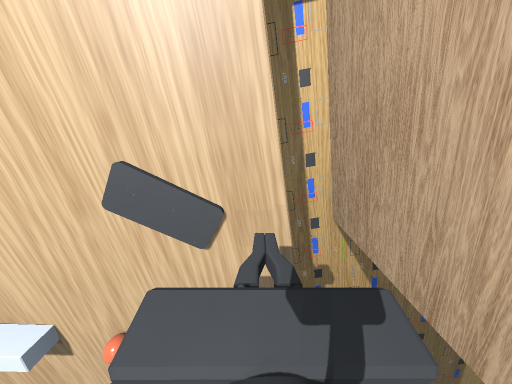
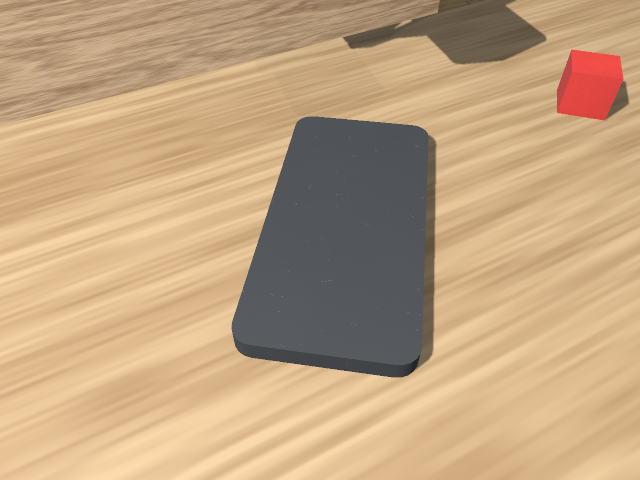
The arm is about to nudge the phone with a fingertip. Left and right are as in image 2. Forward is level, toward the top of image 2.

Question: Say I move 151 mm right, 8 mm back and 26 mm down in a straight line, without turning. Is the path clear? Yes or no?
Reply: Yes
